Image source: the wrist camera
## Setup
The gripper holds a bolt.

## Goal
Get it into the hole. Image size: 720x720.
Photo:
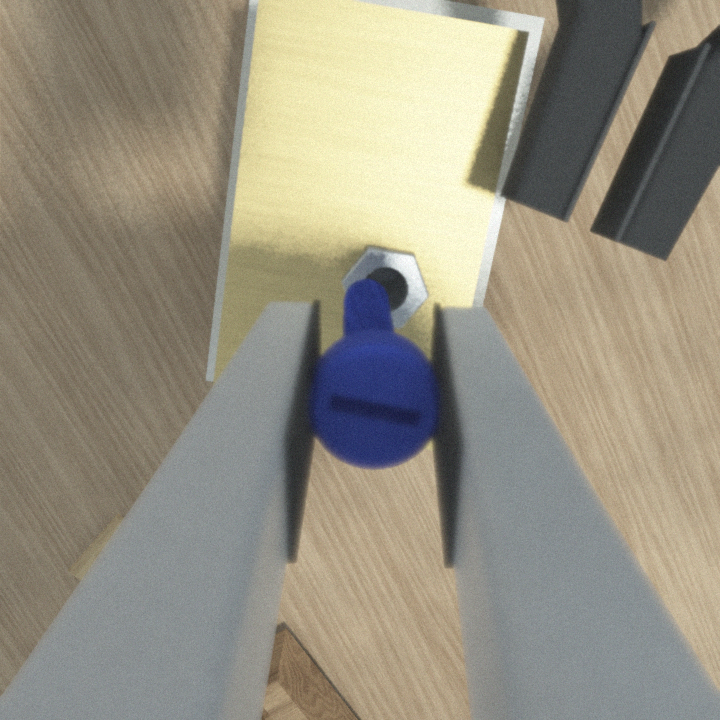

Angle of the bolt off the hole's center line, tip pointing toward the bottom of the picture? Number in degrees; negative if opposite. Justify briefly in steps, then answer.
Tip at (365, 299)
50 mm back along its center line: (373, 394)
If it were straight, that would be at (357, 387)
The difference has a component of 7.7 px toward the bottom of the picture
At about 7.98 px/mm, that's 7.7 / 7.98 = 1.0 mm
Its back end leans asin(1.0 / 50) = 1° that way, so its tip points toward the top of the picture
Answer: -1
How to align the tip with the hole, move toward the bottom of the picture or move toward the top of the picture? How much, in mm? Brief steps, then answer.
Tip at (365, 299), hole at (385, 289)
Gap along the axis ≈ 13.2 mm
Pushed straight in, it lands at (367, 285)
Its miss has a component of 3.9 px toward the top of the picture
Scale that way ≈ 5.02 px/mm
Offset = 3.9 / 5.02 = 0.8 mm
Answer: 0.8 mm down
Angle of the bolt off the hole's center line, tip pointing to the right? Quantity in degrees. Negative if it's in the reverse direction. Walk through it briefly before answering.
Tip at (365, 299)
50 mm back along its center line: (373, 394)
If it were straight, that would be at (357, 387)
The difference has a component of 16.4 px to the right
At about 8.42 px/mm, that's 16.4 / 8.42 = 1.9 mm
Its back end leans asin(1.9 / 50) = 2° that way, so its tip points to the left
Answer: -2
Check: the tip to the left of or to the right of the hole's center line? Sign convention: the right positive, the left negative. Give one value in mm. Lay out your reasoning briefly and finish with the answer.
Tip at (365, 299), hole at (385, 289)
Gap along the axis ≈ 13.2 mm
Pushed straight in, it lands at (367, 285)
Its miss has a component of 18.3 px to the left
Scale that way ≈ 5.09 px/mm
Offset = 18.3 / 5.09 = 3.6 mm
Answer: -3.6
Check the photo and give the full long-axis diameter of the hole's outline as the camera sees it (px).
46
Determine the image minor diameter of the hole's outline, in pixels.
45
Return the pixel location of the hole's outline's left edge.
(362, 289)
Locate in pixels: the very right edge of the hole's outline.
(408, 289)
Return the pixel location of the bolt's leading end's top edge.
(365, 278)
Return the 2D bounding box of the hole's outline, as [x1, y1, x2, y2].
[362, 266, 408, 312]
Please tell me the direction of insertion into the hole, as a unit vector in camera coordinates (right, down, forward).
[0.03, -0.28, 0.96]
